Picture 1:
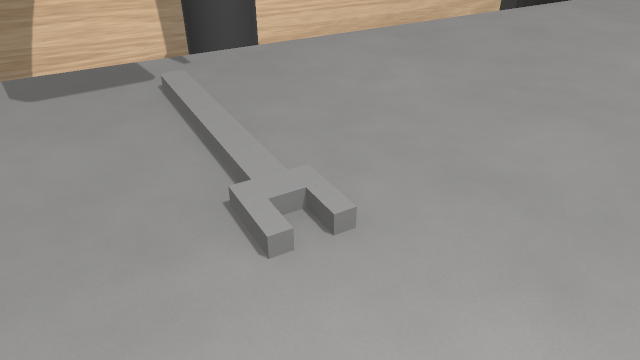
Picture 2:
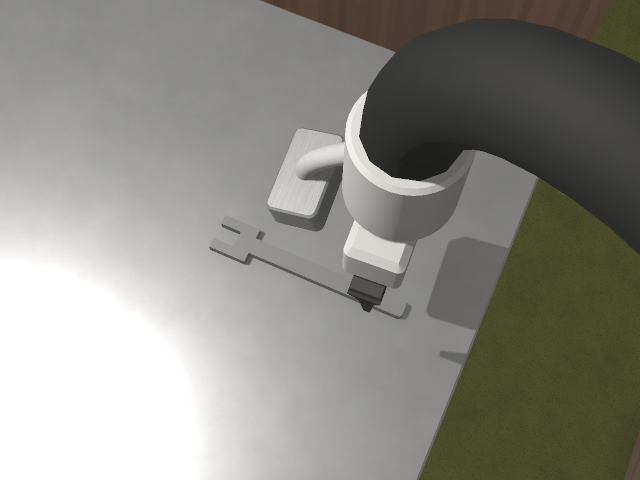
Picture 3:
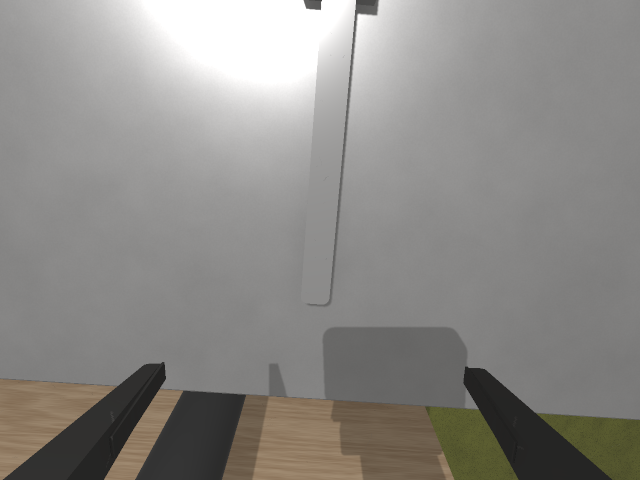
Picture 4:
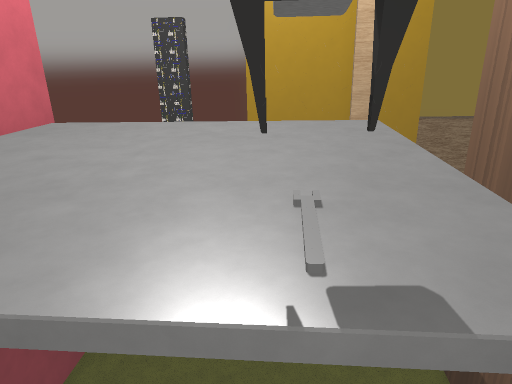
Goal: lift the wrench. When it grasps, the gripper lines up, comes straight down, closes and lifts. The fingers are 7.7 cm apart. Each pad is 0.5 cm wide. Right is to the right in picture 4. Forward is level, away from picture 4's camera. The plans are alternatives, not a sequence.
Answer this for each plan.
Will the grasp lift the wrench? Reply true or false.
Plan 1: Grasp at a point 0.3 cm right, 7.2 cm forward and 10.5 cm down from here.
true
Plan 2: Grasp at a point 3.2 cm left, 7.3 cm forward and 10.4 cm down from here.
false
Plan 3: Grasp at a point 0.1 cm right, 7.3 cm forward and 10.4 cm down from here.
true
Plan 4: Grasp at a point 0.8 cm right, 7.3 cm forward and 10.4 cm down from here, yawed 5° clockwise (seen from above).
true
